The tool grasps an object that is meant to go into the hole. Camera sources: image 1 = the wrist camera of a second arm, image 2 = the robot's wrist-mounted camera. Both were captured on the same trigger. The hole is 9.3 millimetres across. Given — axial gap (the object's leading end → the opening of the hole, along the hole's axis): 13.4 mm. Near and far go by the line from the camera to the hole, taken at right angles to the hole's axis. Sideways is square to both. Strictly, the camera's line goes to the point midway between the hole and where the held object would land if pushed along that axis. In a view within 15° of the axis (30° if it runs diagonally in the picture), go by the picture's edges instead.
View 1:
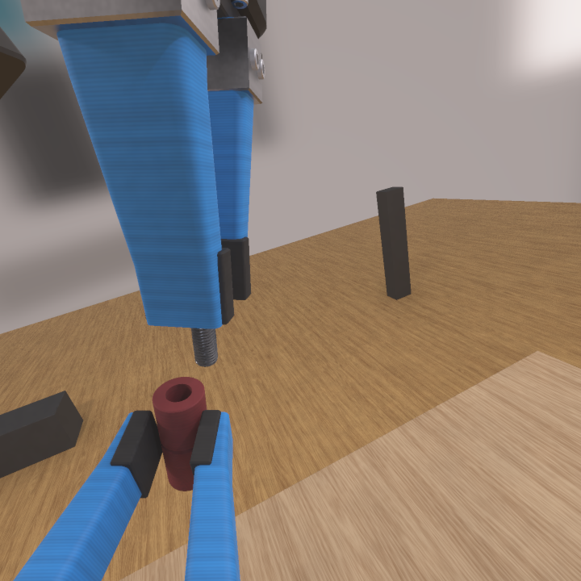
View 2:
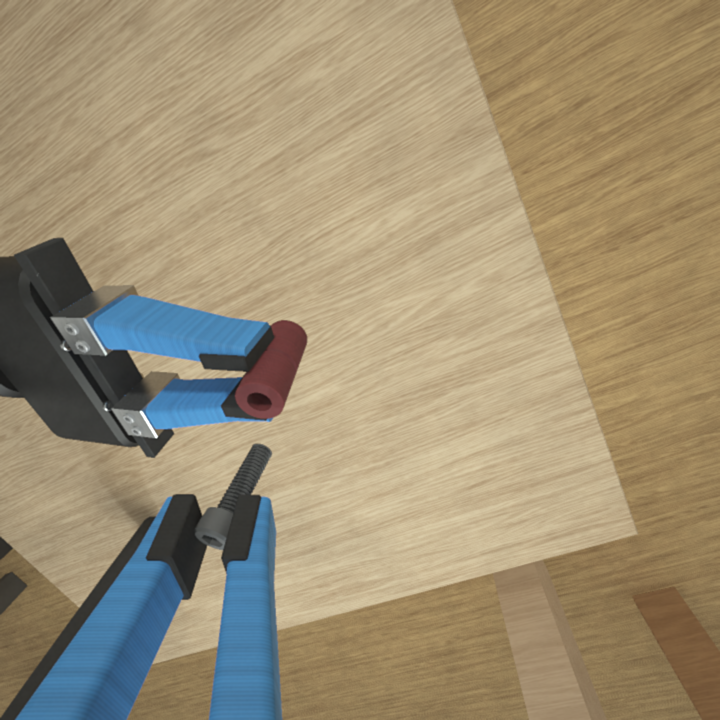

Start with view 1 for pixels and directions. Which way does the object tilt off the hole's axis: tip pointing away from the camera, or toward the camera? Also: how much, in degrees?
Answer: away, 10.1°
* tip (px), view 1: (206, 359)
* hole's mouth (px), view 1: (178, 392)
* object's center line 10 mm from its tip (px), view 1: (204, 338)
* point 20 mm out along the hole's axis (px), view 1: (171, 347)
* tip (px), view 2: (262, 449)
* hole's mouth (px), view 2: (259, 401)
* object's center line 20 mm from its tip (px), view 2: (234, 500)
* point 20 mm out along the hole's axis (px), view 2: (240, 444)
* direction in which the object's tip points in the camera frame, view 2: [0.27, -0.64, 0.72]
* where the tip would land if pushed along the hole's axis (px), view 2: (273, 422)
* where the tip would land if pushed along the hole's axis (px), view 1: (209, 388)
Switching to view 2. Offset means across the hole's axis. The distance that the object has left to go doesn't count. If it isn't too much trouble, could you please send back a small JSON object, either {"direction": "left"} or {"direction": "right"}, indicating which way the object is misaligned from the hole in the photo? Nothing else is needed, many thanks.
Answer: {"direction": "right"}
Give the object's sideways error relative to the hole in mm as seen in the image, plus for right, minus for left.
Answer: +7.5 mm
